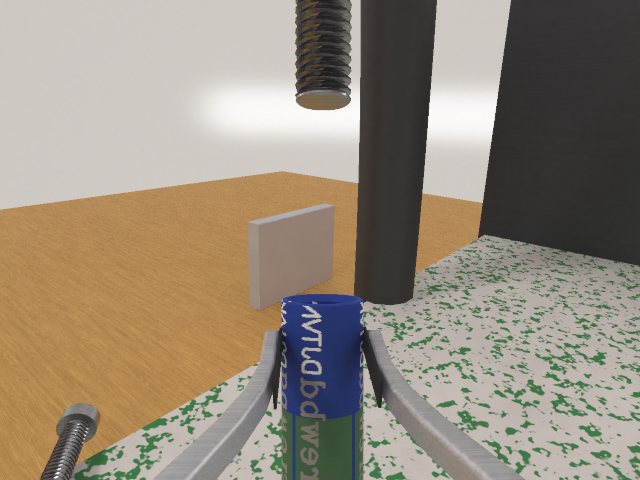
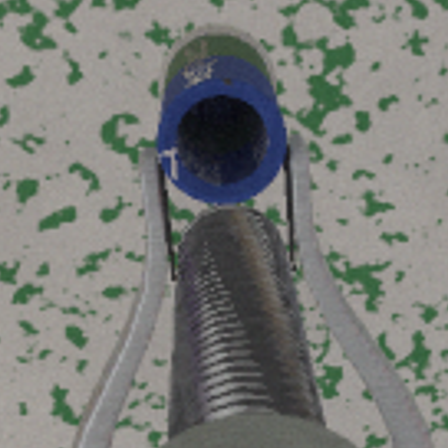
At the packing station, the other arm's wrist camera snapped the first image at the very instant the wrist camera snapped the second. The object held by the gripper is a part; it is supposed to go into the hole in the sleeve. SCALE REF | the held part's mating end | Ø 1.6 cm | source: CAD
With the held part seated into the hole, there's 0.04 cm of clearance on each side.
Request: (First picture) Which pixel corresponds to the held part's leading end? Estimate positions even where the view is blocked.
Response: (323, 102)
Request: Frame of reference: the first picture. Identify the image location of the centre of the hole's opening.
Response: (322, 298)
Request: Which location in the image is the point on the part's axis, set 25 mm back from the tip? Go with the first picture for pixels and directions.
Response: (323, 13)
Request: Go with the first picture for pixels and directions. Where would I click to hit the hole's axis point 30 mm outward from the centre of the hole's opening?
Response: (322, 195)
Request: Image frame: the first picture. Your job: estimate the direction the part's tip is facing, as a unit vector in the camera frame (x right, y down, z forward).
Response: [0.00, 1.00, 0.00]
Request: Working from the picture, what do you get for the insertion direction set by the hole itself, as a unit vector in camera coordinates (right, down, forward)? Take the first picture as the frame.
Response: [0.00, 1.00, 0.00]
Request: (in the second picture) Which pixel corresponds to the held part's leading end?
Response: (231, 254)
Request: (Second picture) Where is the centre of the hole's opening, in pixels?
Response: (222, 142)
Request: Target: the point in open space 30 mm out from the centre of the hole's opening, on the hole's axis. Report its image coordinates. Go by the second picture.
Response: (224, 179)
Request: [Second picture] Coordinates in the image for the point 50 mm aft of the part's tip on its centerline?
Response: (242, 379)
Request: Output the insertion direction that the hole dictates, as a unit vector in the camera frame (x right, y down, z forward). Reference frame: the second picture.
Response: [-0.01, -0.24, 0.97]
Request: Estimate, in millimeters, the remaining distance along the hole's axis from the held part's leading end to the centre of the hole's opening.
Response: 55.3 mm
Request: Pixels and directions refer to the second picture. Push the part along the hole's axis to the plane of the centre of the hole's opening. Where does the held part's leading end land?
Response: (224, 170)
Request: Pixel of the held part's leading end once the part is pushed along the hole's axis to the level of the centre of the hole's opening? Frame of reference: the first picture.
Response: (323, 301)
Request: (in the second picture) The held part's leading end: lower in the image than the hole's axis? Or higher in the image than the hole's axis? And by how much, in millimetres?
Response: Lower, 5.2 mm
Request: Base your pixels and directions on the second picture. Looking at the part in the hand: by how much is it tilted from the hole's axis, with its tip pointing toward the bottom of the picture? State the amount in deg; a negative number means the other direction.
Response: 0
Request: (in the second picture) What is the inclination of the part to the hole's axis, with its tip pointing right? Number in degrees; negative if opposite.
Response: 0
